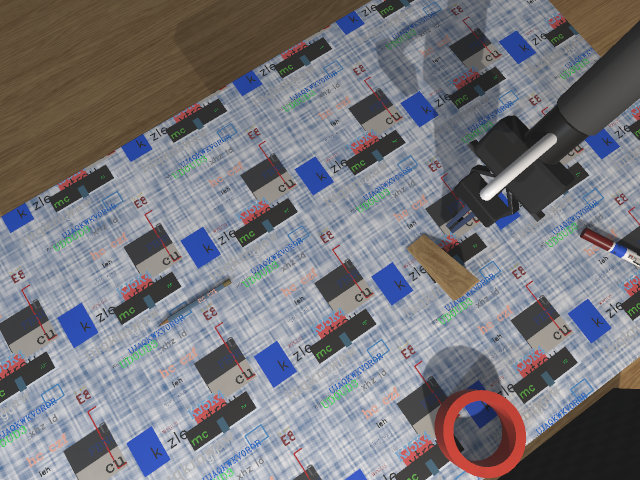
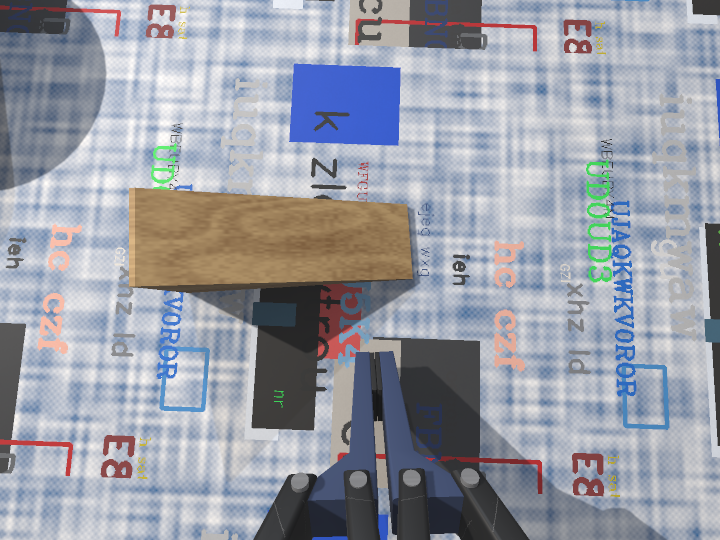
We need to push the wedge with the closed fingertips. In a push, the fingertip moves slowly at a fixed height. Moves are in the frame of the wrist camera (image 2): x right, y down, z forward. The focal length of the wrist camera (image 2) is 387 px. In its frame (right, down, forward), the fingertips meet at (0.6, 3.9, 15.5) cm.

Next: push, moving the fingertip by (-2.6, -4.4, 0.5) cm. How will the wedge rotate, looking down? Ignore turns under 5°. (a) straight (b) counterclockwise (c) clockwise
b

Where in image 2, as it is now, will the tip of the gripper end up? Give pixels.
(310, 258)

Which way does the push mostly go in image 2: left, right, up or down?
up

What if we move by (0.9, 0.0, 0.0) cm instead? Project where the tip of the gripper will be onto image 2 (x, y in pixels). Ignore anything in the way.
(395, 367)
